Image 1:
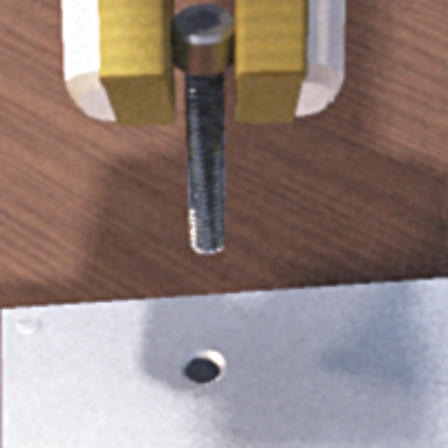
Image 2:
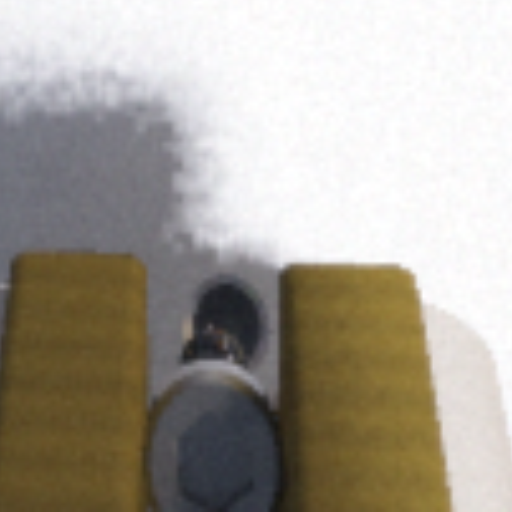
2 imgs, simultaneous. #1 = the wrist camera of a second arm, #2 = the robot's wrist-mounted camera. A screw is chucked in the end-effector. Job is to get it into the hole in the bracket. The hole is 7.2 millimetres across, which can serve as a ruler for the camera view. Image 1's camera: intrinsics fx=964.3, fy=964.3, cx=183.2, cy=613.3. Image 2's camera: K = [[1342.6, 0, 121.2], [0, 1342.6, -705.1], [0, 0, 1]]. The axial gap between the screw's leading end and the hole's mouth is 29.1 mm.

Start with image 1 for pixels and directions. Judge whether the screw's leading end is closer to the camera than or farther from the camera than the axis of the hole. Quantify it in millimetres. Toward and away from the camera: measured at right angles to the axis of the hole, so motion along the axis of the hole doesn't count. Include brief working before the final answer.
Tip at (207, 242), hole at (202, 366)
Gap along the axis ≈ 29.1 mm
Pushed straight in, it lands at (204, 368)
Its miss has a component of 1.2 px closer to the camera
Scale that way ≈ 3.75 px/mm
Offset = 1.2 / 3.75 = 0.3 mm
Answer: 0.3 mm closer

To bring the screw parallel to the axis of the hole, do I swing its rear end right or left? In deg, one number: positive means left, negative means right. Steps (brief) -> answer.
Tip at (207, 242)
30 mm back along its center line: (204, 66)
If it were straight, that would be at (211, 65)
The difference has a component of 7.5 px left
At about 7.04 px/mm, that's 7.5 / 7.04 = 1.1 mm
Its rear end leans asin(1.1 / 30) = 2° that way, so its tip points right
Answer: -2

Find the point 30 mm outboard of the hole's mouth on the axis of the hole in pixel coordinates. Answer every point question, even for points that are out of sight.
(205, 237)

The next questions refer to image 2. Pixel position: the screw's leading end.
(213, 369)

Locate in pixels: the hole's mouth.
(226, 327)

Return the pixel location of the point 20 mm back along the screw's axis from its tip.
(213, 413)

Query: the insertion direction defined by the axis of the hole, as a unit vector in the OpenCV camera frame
[0.09, 0.51, 0.85]

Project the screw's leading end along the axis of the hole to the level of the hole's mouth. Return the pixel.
(222, 323)
